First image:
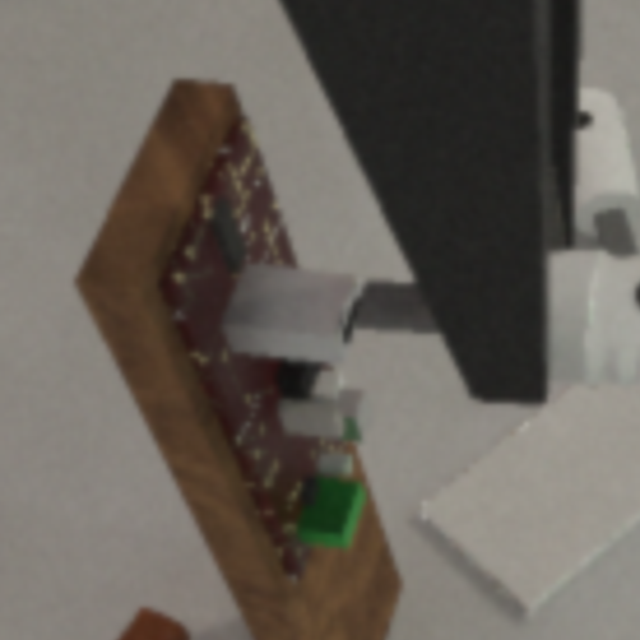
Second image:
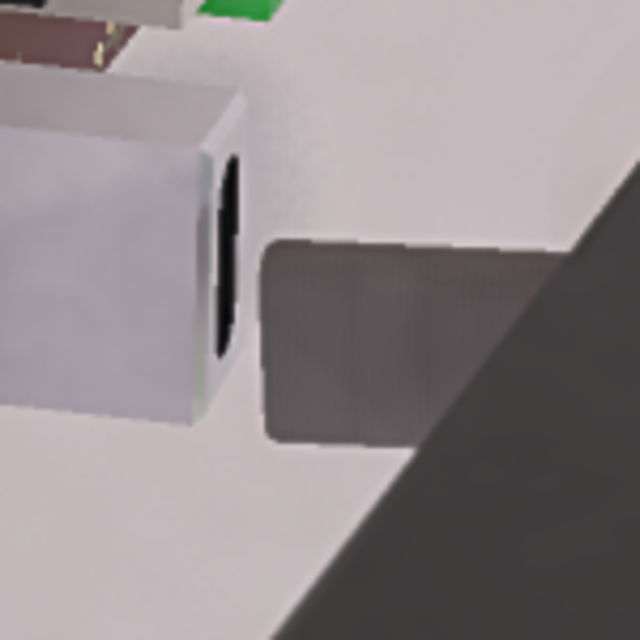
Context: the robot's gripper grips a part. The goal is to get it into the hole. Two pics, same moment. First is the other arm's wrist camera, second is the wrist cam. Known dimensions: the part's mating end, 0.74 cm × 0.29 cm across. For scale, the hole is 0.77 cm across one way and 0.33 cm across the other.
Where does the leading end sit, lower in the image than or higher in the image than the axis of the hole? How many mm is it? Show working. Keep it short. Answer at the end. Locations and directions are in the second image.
Leading end at [269, 341], hole at [227, 257]
Gap along the axis ≈ 2.6 mm
Pushed straight in, it lands at [194, 332]
Its miss has a component of 78.8 px toward the bottom of the picture
Scale that way ≈ 28.36 px/mm
Offset = 78.8 / 28.36 = 2.8 mm
Answer: lower, 2.8 mm
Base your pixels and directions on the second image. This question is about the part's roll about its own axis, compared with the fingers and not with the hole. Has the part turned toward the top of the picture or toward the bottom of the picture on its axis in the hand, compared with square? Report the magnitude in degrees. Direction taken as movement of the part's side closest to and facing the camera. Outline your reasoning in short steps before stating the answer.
Across its leading end, its midline runs from [265, 242] to [273, 437]
Square in the fingers, that would run from [265, 242] to [273, 437]
So it's rolled about 0°
Answer: 0 deg
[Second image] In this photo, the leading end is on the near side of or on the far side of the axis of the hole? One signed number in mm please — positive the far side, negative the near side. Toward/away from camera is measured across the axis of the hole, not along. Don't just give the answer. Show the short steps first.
The second image: leading end at [269, 341], hole at [227, 257]
The first image: leading end at [362, 304], hole at [352, 320]
Let g be the gap along the axis, d the offset away from the second image's camera, and s the offset downward in the second image
s ≈ 2.8 mm
In the second image it looks 1.7 mm out along the axis: 0.98 g + 0.2 d = 1.7
In the first image it looks -2.2 mm across the axis (down is positive): 0.87 d + 0.49 s = -2.2
Solving: g = 2.6 mm, d = -4.1 mm
Answer: -4.1
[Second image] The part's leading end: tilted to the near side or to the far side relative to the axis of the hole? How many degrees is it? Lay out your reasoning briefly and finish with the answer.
Leading end at [269, 341]
10 mm back along its center line: [558, 354]
If it were straight, that would be at [557, 373]
The difference has a component of 0.7 px to the near side
At about 2.69 px/mm, that's 0.7 / 2.69 = 0.3 mm
Its back end leans asin(0.3 / 10) = 2° that way, so its leading end points to the far side
Answer: far side, 2 deg
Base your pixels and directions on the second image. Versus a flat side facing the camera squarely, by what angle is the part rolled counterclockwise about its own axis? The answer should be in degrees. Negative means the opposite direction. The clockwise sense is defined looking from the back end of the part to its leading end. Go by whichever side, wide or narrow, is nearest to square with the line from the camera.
25
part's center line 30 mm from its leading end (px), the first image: [585, 318]
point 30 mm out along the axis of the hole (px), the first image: [568, 345]
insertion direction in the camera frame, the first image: [-0.99, -0.12, 0.12]
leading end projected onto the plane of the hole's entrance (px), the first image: [343, 302]
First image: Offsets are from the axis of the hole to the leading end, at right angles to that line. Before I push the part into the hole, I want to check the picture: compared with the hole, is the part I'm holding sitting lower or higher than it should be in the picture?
higher
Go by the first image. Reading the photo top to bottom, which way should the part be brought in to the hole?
Toward the bottom
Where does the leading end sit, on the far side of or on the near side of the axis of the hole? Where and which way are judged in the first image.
near side
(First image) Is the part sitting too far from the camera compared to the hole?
No
